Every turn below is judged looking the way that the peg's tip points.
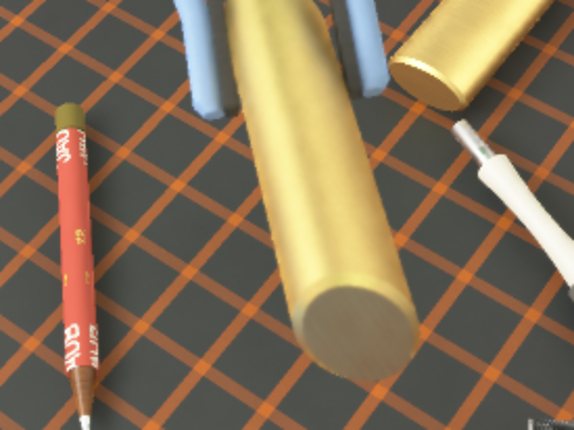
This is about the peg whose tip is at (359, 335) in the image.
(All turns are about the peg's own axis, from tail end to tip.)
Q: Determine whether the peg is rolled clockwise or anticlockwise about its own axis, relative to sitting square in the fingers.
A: Clockwise
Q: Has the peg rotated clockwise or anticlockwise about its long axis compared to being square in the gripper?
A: Clockwise
